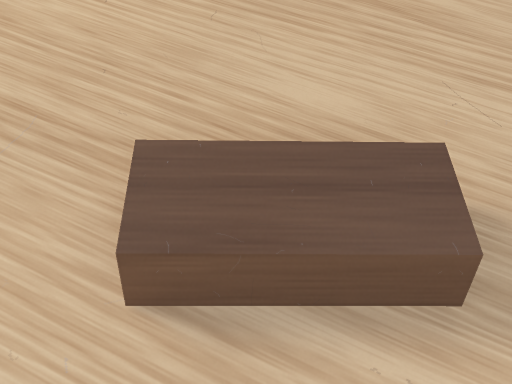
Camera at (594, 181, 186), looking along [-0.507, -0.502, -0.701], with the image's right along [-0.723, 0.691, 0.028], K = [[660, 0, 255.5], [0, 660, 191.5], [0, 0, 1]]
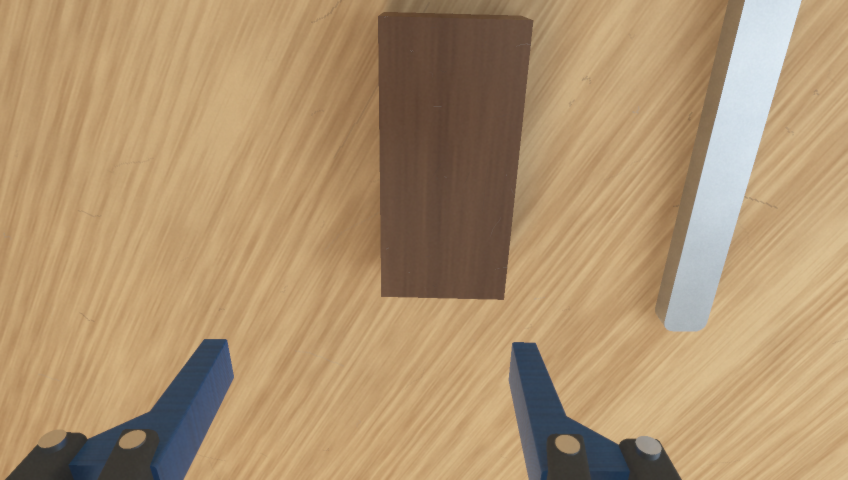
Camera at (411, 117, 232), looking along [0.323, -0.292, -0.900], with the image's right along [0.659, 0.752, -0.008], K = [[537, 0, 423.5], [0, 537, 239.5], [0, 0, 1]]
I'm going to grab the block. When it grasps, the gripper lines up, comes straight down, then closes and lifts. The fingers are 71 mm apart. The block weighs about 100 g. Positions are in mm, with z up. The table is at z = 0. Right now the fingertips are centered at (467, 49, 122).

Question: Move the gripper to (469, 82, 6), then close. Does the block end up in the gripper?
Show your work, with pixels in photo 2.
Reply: Open fingertips: (373, 150) and (538, 151)
Their height above the table: 6 mm
Way in: clear.
The fingers overlap it by 22 mm from their tips.
Width at the pads: 54 mm
Once gripped, the pads press on it head-on.
Weight: about 100 g
Center of mass: (447, 164), 4 mm horizontally from the middle of where it's gripped
The pads can hold that.
Answer: Yes

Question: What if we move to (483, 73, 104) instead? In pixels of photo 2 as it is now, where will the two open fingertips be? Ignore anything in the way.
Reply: (351, 306) and (604, 309)

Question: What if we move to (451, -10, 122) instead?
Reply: (48, 436) and (304, 439)

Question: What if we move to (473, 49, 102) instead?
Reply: (270, 327) and (513, 330)

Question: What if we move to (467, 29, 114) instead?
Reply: (195, 376) and (450, 379)
